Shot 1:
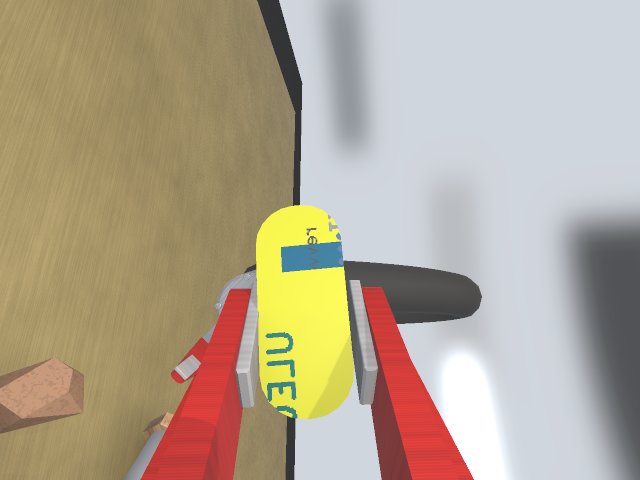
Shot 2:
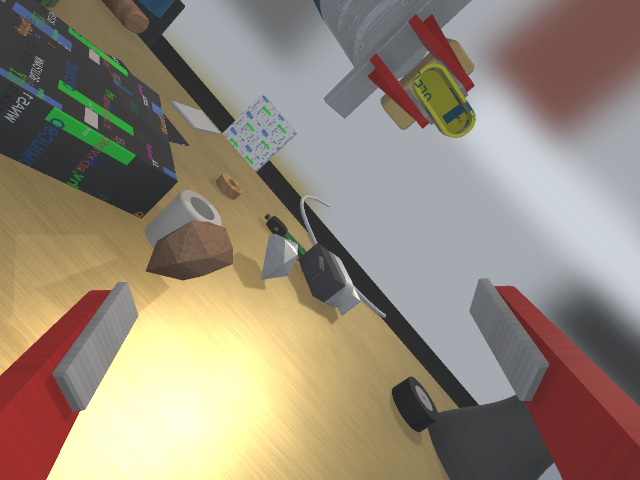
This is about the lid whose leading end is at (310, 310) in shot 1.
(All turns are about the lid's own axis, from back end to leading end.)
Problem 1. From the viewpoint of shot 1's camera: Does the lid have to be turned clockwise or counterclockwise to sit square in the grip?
clockwise
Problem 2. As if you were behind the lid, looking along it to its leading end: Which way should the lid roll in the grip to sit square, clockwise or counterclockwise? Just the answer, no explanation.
clockwise
